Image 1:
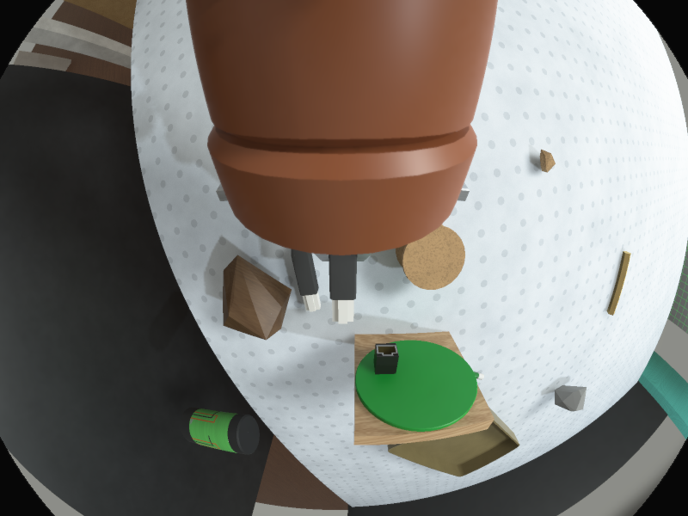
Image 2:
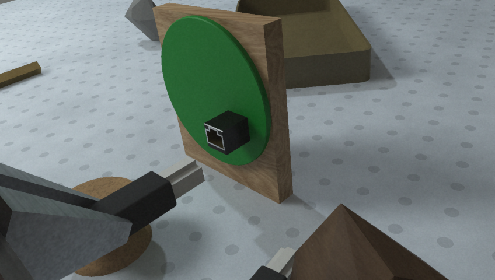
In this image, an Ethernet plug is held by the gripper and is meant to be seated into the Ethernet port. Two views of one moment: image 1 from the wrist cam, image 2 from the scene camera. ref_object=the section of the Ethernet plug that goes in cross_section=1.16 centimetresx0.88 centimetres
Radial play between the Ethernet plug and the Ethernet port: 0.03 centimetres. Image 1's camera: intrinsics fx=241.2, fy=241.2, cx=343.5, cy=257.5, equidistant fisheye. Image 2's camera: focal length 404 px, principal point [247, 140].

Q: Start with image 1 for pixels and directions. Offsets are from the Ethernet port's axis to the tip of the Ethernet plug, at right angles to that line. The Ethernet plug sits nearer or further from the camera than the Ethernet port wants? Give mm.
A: Nearer, 16 mm.
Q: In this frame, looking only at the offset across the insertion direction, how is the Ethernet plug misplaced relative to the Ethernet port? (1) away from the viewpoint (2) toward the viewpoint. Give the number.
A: 2
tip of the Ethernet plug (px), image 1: [343, 318]
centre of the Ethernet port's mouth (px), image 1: [386, 349]
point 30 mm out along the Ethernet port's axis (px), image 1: [391, 312]
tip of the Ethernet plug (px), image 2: [194, 169]
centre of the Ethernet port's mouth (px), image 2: [214, 139]
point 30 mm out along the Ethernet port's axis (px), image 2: [167, 166]
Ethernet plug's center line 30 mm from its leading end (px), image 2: [130, 208]
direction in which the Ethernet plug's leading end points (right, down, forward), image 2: [0.70, -0.43, 0.57]
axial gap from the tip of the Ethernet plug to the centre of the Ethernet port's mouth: 34 mm
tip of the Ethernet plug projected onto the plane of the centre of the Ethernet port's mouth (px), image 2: [252, 133]
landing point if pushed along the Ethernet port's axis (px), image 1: [343, 362]
